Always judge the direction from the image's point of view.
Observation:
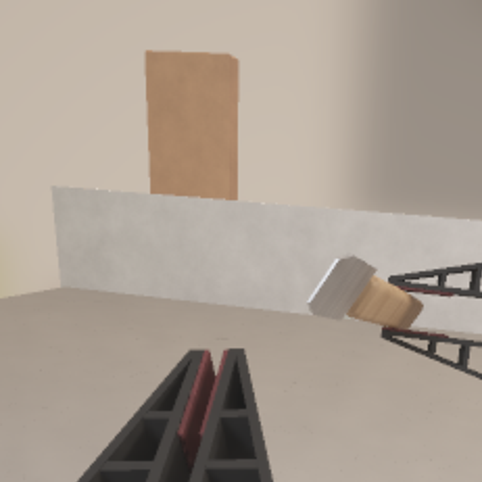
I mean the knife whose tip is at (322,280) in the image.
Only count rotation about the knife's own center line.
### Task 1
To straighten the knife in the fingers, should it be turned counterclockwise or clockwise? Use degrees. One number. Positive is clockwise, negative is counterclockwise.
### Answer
-29
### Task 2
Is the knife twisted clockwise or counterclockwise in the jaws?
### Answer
clockwise
